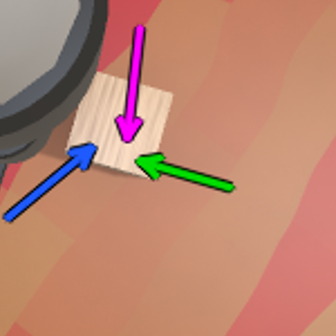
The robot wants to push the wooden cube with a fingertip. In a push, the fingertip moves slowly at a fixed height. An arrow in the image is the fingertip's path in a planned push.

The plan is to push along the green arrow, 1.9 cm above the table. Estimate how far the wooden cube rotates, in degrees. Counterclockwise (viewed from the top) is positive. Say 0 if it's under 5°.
-8
